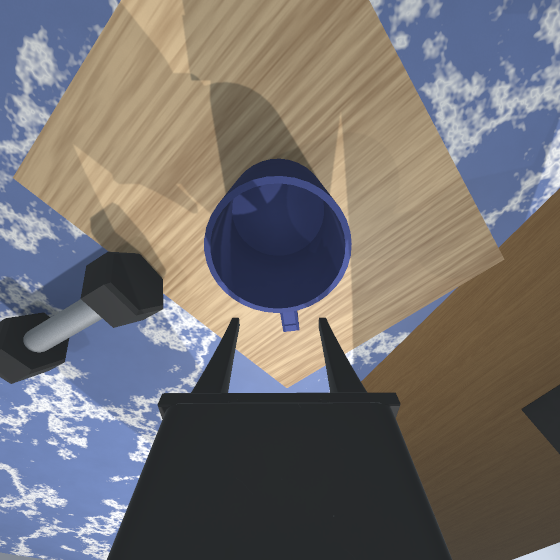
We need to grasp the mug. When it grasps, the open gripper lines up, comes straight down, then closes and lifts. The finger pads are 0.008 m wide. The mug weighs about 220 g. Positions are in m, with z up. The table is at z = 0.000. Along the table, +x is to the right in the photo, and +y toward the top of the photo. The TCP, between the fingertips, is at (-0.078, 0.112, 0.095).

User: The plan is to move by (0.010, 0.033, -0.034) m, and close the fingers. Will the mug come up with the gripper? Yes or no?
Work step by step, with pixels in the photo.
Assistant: Open fingertips: (257, 248) and (330, 248)
Their height above the table: 0.060 m
Way in: a finger hits the mug at (339, 269).
Answer: No

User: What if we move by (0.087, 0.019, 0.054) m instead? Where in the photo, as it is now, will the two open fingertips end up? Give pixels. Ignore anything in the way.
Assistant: (437, 368) and (557, 367)

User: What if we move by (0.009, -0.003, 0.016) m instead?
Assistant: (252, 343) and (337, 343)

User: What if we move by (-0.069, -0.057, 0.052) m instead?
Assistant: (106, 465) and (195, 465)

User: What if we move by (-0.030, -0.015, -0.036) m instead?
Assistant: (206, 307) and (270, 307)
